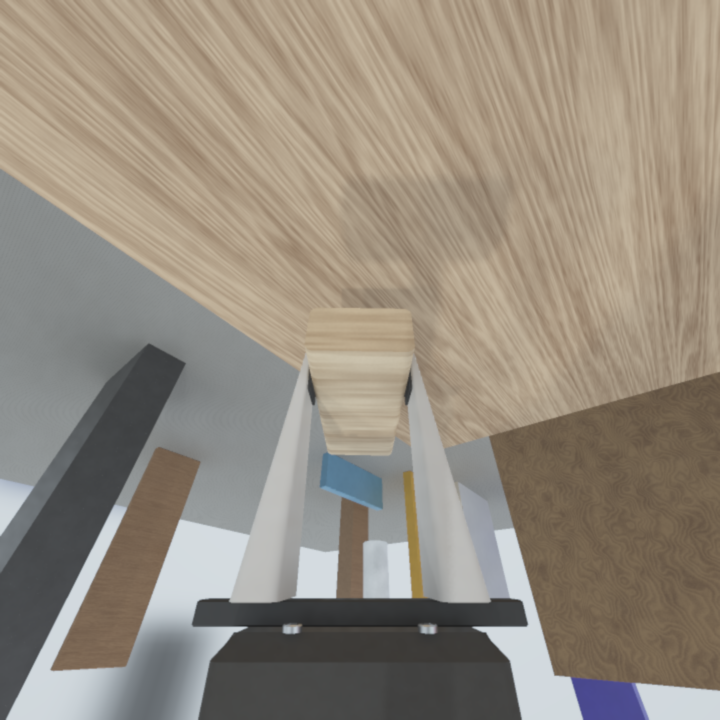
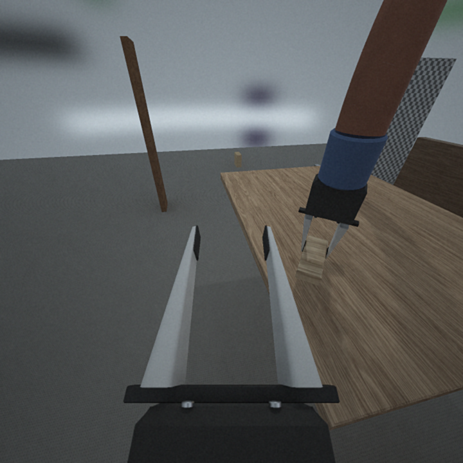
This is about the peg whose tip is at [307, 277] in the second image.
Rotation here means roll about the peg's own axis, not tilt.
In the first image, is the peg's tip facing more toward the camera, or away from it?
Away
